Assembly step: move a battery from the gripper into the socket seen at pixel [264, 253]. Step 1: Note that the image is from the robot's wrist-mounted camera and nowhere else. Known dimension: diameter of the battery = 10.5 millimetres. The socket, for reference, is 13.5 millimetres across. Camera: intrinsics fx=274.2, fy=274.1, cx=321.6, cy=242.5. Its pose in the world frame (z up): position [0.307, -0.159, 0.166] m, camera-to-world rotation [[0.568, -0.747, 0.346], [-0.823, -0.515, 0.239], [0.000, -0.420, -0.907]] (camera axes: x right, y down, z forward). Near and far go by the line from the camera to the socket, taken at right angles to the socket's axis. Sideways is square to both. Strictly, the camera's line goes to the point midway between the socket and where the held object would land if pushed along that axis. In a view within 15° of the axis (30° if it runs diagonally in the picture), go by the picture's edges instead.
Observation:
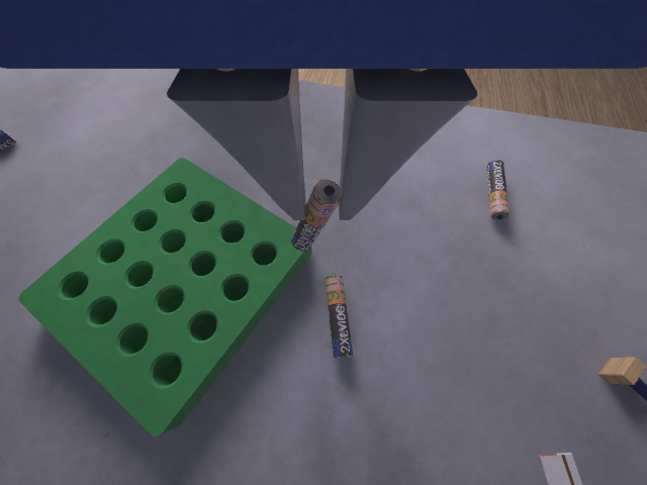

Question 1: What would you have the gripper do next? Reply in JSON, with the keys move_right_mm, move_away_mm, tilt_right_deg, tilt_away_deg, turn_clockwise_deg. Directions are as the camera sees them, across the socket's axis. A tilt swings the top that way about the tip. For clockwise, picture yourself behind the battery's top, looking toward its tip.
{"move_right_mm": -20.5, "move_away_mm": 11.4, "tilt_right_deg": -14, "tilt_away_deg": 7, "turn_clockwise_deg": 0}
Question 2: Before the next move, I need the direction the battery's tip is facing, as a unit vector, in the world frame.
[-0.14, 0.24, -0.96]
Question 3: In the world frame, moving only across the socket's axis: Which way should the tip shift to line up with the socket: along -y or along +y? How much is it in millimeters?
21.1 mm +y
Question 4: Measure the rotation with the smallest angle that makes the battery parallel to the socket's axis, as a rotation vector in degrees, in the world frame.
[-14, -8, 0]
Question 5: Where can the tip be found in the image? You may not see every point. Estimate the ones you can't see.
x=301, y=241
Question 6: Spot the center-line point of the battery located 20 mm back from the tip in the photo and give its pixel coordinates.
x=311, y=222
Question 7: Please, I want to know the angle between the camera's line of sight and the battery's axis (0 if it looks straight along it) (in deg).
26
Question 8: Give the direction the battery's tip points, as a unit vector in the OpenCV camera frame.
[-0.27, 0.38, 0.88]
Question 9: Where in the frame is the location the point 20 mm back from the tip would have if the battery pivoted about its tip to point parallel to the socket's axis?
x=298, y=220
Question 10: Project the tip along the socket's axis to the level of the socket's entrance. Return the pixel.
x=304, y=259
